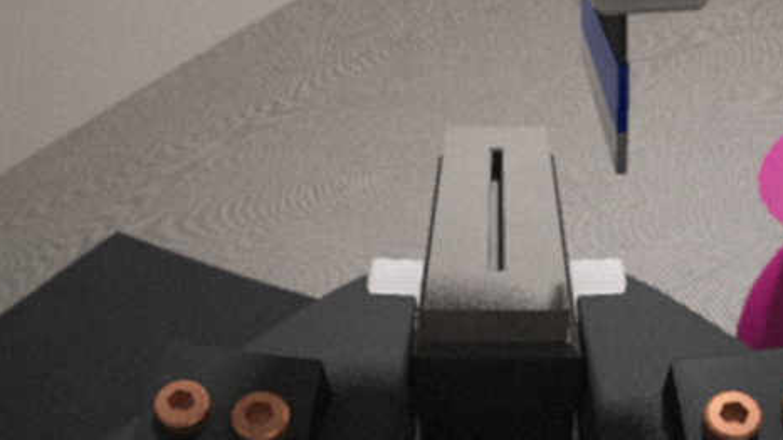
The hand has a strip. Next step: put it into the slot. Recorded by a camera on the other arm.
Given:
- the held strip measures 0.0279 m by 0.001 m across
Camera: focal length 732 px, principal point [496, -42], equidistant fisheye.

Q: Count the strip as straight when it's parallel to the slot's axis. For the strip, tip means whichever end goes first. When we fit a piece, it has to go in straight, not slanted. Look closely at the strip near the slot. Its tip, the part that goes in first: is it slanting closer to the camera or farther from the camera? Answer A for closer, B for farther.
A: A
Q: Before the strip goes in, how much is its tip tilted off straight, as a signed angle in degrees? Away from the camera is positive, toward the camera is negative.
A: -2°
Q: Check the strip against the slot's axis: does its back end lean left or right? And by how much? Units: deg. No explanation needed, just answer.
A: Left, 3°
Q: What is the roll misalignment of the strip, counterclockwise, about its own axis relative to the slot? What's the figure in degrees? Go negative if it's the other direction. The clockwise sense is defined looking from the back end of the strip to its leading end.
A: 0
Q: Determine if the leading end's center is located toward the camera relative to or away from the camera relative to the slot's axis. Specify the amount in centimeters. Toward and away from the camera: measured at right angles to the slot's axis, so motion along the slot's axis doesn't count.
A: Toward, 1.36 cm
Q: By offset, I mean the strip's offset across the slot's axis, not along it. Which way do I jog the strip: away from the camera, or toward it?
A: away
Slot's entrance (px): [496, 202]
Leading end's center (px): [600, 106]
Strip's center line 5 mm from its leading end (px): [600, 61]
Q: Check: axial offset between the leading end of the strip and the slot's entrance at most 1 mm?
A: No
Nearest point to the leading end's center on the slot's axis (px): [496, 53]
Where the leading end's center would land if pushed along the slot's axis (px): [588, 269]
